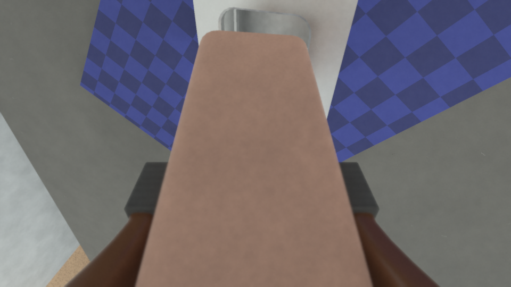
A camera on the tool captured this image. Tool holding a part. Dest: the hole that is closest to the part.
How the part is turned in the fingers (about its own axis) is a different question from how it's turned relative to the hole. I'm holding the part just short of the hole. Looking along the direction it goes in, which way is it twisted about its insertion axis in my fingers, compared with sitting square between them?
Clockwise
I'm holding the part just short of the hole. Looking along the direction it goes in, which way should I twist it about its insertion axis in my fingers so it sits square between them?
Counterclockwise
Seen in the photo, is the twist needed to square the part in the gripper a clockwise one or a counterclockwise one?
It's a counterclockwise twist.
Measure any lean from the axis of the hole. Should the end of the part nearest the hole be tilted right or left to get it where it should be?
right
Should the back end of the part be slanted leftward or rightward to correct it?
It should be slanted leftward.
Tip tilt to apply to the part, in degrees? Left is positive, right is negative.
-17°
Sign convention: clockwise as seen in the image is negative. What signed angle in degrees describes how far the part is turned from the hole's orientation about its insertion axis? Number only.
-4
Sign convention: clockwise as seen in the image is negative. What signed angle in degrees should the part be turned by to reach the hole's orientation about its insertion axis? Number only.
4
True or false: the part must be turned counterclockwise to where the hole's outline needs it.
True
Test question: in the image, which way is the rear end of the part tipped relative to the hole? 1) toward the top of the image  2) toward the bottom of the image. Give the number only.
2
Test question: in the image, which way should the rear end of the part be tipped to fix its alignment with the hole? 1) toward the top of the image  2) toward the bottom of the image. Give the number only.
1
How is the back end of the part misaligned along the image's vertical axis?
Tilted down
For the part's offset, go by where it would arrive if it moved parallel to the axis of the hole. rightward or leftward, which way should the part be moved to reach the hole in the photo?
leftward
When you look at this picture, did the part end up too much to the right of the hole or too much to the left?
right
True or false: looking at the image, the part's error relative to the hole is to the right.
True
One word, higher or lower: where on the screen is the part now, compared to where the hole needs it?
higher
